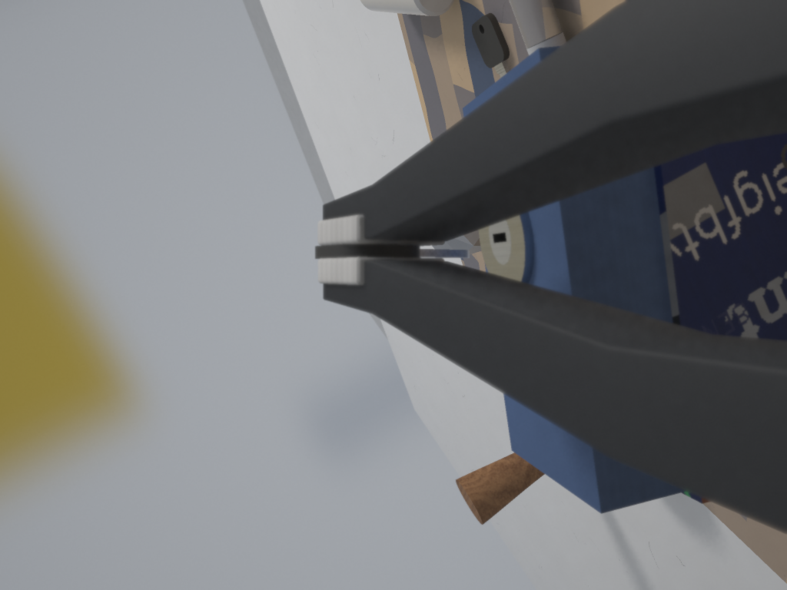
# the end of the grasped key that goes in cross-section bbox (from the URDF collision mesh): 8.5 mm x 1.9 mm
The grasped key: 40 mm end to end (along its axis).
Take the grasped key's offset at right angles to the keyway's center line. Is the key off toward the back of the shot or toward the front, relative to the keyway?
Toward the front
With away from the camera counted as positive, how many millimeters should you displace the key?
3.4 mm
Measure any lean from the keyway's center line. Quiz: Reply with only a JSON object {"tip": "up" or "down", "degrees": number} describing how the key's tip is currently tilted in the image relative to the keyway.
{"tip": "down", "degrees": 8}
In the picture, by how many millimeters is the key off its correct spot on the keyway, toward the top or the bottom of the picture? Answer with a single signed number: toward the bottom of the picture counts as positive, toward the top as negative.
+2.9 mm
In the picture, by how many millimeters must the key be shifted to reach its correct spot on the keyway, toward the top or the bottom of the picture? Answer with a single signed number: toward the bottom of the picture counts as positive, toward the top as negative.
-2.9 mm
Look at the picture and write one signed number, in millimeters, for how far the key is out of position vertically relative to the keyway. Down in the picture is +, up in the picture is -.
+2.9 mm
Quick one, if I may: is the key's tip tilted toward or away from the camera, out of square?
Away
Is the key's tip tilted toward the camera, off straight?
No.
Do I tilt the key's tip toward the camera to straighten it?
Yes.
